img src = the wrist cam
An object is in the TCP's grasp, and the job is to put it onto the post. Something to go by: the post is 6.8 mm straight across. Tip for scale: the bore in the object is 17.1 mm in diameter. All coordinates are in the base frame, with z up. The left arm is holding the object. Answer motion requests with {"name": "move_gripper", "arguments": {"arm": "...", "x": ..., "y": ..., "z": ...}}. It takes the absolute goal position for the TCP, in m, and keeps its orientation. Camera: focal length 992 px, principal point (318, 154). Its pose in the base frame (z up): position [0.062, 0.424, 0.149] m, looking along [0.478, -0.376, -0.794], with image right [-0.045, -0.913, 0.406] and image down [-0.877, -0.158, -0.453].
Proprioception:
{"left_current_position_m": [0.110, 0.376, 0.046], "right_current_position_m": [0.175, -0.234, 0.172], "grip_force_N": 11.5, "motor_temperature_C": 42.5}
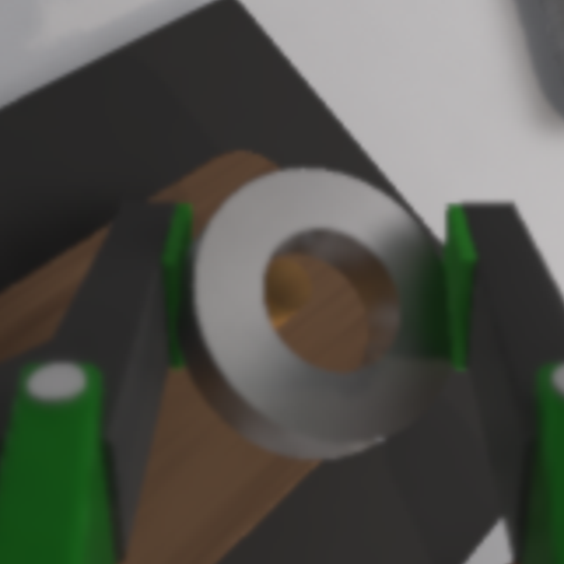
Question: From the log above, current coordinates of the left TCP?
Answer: [0.110, 0.376, 0.046]
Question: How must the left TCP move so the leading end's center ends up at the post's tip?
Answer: {"name": "move_gripper", "arguments": {"arm": "left", "x": 0.117, "y": 0.375, "z": 0.039}}
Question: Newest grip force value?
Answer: 11.5 N
